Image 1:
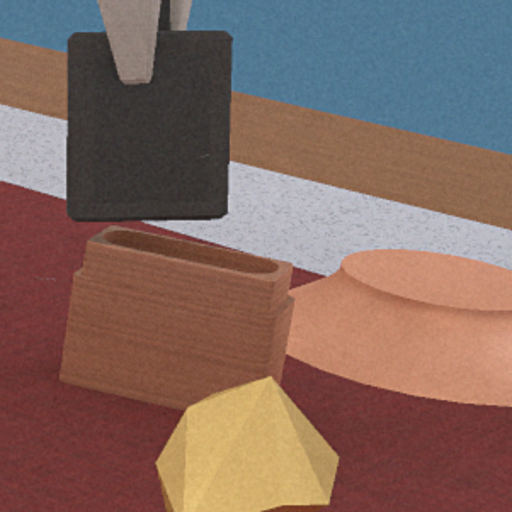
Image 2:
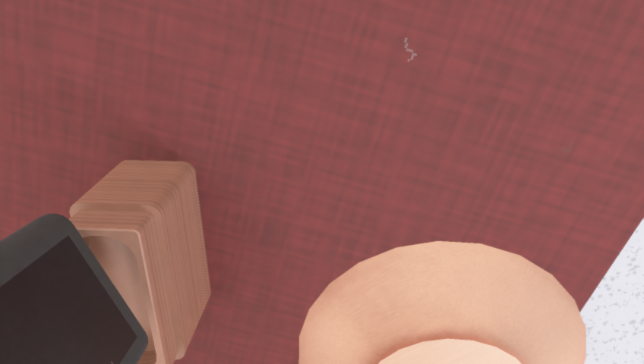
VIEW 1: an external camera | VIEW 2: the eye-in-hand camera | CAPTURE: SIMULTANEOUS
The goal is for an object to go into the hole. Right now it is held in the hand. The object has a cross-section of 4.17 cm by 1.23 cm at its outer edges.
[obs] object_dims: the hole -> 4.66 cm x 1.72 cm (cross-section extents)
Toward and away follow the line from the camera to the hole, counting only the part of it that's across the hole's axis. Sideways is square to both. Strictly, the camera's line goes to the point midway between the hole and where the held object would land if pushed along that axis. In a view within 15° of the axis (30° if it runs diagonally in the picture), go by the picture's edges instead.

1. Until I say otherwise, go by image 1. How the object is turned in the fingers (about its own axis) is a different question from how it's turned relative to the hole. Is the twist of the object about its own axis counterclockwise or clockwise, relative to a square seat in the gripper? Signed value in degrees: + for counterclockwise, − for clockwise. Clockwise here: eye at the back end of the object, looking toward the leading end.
25

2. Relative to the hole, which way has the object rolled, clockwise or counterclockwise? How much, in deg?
26 degrees counterclockwise

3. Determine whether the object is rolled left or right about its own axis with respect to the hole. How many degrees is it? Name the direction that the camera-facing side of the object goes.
26 degrees right

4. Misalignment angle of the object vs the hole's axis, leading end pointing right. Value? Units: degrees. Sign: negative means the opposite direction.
7

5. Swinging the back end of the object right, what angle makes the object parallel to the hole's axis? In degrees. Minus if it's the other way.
7

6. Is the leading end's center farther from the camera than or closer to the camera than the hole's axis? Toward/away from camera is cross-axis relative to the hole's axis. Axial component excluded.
farther

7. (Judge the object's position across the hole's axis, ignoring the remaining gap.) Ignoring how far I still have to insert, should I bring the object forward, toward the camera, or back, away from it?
I should bring it forward.

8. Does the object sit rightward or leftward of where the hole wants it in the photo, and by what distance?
Leftward, 12 mm

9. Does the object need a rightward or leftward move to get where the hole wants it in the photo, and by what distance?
Rightward, 12 mm

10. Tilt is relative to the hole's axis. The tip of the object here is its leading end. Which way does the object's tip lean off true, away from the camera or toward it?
Toward

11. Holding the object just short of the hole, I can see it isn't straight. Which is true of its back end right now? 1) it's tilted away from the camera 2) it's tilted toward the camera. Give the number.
1
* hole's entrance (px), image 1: [190, 251]
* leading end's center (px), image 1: [146, 218]
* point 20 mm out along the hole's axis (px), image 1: [202, 176]
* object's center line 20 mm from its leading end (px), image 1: [148, 141]
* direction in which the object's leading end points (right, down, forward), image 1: [0.01, 0.96, 0.28]
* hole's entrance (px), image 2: [116, 309]
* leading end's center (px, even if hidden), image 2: [92, 286]
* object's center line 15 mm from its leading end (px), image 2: [59, 321]
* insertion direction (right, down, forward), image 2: [0.07, -0.43, 0.90]
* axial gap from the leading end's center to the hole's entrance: 7 mm
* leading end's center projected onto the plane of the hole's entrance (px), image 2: [105, 270]
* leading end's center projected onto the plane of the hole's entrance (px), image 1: [143, 242]

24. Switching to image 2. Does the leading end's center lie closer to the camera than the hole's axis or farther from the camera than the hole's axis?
closer
